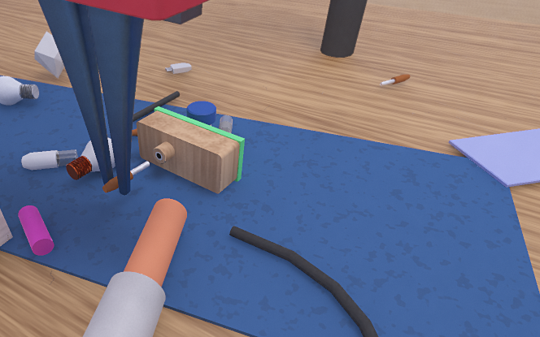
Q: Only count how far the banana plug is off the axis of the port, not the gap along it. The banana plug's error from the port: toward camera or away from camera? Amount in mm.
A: Toward camera, 3 mm.
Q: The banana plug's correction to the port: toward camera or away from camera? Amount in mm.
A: Away from camera, 3 mm.
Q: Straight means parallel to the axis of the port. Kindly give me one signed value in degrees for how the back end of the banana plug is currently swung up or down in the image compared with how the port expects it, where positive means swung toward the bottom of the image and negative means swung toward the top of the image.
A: -2.3°
